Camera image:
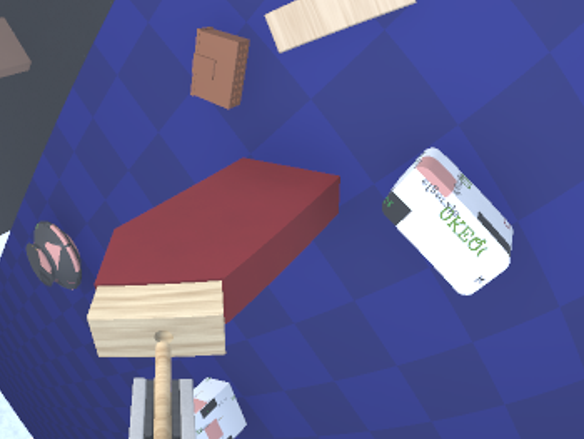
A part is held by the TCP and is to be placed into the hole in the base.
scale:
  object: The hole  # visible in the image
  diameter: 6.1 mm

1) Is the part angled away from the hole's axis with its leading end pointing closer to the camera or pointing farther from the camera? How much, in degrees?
Farther, 2°

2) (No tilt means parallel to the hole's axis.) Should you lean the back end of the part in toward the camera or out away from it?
away

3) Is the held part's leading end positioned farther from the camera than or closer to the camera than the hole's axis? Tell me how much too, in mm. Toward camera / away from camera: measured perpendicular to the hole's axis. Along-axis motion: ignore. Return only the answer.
Farther, 2.2 mm

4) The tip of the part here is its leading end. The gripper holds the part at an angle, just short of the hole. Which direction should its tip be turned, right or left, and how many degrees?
Right, 4 degrees

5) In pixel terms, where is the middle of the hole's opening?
(163, 337)

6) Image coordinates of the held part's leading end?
(163, 346)

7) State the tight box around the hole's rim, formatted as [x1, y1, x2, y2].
[154, 330, 173, 343]

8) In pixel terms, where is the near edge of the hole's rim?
(164, 330)

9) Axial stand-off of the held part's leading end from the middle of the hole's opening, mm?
2.1 mm

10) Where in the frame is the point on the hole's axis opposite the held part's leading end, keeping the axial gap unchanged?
(163, 341)

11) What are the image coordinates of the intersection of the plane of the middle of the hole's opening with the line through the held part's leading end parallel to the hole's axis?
(163, 342)

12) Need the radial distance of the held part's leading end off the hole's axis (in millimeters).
2.2 mm

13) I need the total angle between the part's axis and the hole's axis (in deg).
5°
